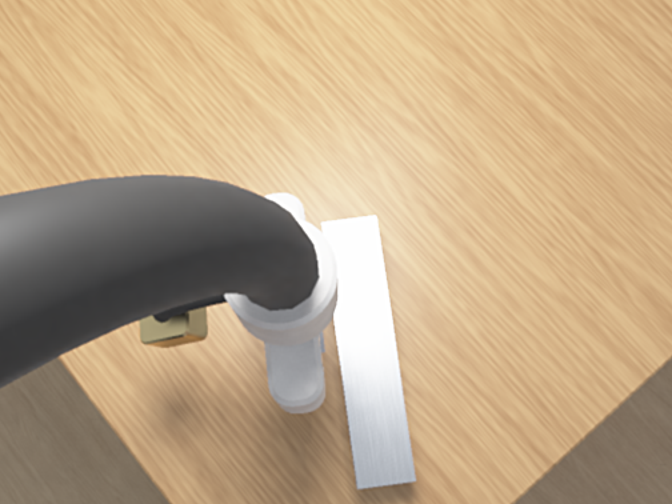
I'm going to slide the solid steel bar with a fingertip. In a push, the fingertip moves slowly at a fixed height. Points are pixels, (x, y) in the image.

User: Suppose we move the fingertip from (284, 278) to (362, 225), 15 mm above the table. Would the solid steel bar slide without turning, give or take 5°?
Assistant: No
